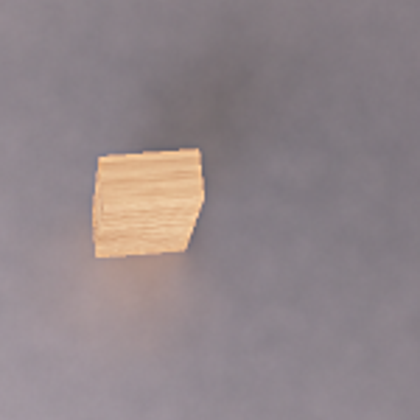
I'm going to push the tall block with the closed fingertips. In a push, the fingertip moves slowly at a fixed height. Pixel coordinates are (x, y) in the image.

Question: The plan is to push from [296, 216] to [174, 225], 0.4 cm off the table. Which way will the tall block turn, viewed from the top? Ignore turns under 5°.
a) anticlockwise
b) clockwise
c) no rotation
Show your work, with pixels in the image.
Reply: In the image, it goes mostly left.
The center of mass is at [144, 206]. Projected to the push's height, it's at [139, 229].
The push's line passes through the center of mass.
Pushing left, through the center of mass, slides it with almost no turn.
Answer: c
